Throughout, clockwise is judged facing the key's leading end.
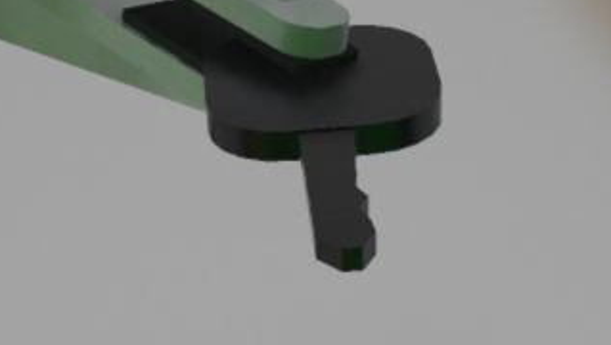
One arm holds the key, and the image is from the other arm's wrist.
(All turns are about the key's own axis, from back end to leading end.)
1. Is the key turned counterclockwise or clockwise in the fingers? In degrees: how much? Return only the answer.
counterclockwise, 9 degrees

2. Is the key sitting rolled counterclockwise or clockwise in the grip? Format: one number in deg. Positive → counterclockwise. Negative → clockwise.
9
